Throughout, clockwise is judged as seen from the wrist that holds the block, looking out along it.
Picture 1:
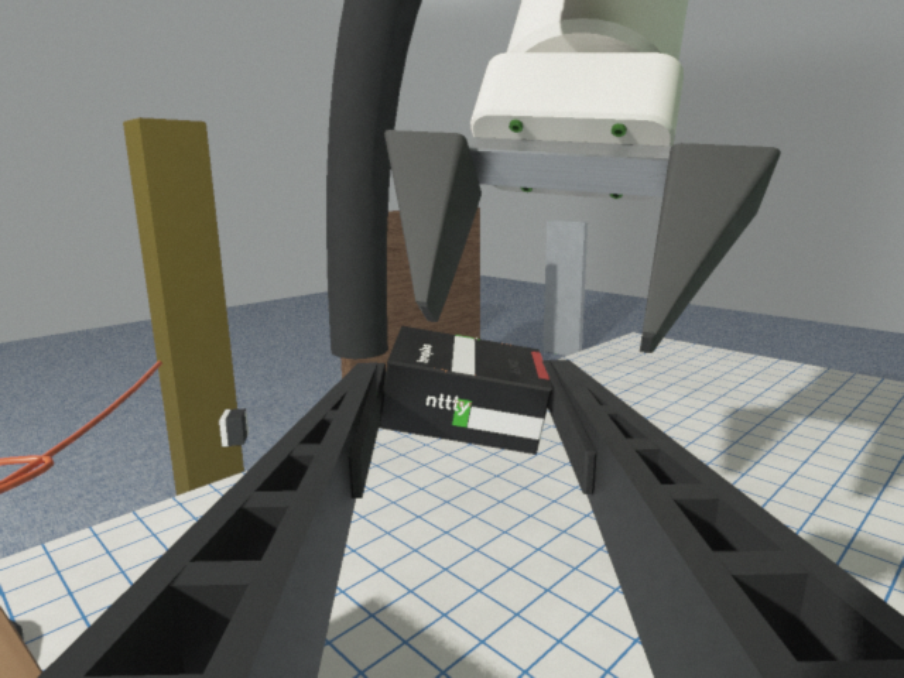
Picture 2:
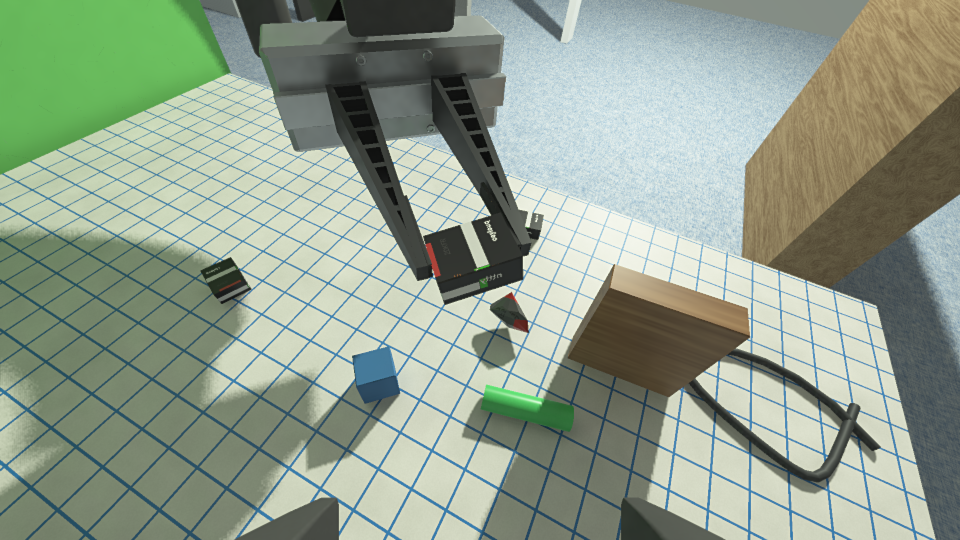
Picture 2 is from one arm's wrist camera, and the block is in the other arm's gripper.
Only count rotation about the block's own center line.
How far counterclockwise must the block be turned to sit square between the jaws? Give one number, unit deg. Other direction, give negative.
10
